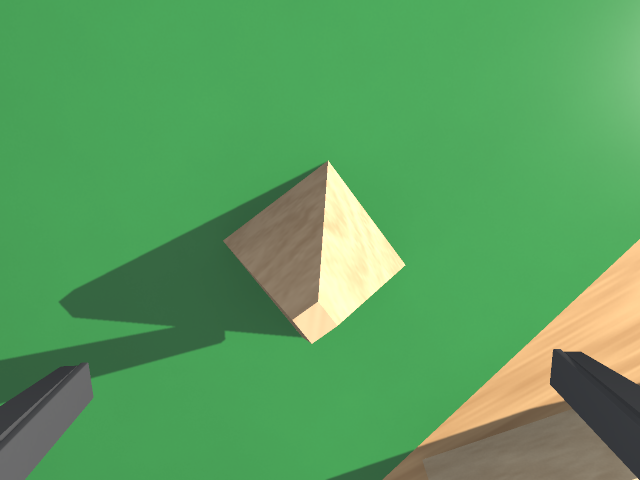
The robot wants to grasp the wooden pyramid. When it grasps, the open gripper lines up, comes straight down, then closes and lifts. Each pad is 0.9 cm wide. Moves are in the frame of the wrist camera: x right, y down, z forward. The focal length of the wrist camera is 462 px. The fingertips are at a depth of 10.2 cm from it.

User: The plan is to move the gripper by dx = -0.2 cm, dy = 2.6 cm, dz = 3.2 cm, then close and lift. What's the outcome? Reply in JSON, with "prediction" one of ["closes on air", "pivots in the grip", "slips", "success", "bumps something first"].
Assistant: {"prediction": "closes on air"}

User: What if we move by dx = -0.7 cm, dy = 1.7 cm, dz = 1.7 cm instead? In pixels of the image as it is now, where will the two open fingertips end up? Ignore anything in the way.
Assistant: [95, 424] and [489, 412]

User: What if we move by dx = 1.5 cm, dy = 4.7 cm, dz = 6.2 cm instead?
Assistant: [220, 459] and [505, 451]

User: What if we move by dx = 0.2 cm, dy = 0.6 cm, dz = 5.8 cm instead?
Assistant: [179, 346] and [472, 338]

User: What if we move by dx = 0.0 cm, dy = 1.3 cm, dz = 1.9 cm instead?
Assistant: [128, 407] and [513, 396]

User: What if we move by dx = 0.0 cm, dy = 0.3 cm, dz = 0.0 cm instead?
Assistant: [91, 392] and [550, 378]

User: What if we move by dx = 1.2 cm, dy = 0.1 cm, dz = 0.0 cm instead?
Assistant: [147, 382] and [605, 369]

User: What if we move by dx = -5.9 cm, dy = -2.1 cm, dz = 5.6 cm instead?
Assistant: [0, 267] and [296, 259]
